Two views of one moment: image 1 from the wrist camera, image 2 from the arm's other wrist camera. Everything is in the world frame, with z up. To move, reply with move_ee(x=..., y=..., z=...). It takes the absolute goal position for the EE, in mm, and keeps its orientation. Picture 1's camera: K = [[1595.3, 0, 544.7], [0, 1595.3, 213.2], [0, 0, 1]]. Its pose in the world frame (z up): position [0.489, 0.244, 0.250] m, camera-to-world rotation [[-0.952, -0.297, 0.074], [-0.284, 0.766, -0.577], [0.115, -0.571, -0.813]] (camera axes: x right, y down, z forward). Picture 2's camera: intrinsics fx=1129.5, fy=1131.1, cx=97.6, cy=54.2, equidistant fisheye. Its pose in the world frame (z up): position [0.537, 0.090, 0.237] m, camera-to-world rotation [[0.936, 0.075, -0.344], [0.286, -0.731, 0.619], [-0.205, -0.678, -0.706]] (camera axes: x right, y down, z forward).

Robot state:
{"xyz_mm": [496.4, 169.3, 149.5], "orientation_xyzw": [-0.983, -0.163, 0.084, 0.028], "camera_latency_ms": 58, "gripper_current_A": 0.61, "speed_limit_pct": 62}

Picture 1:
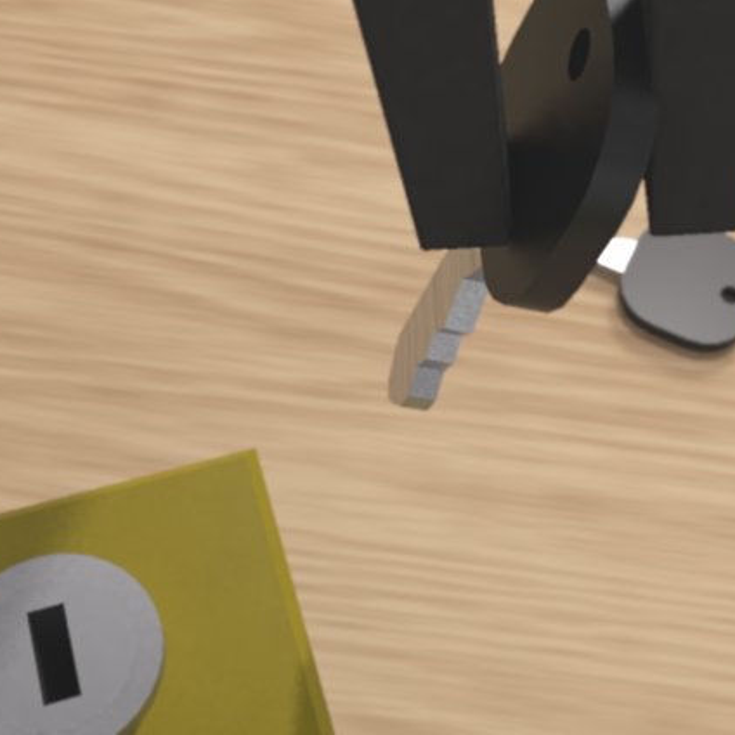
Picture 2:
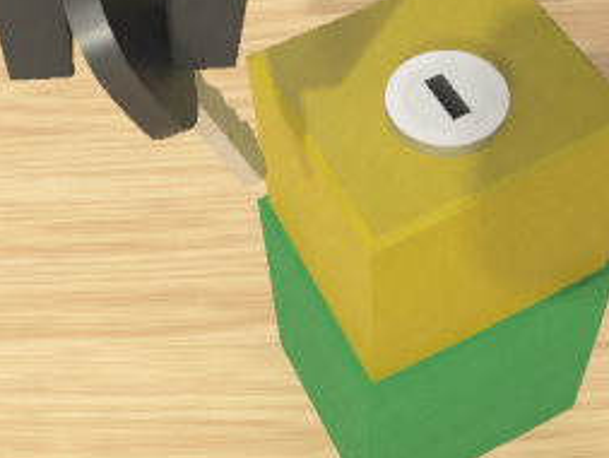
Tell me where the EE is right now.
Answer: [496.4, 169.3, 149.5]
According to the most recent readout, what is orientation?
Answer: [-0.983, -0.163, 0.084, 0.028]
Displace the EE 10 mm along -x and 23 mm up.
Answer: move_ee(x=486.4, y=169.3, z=172.5)
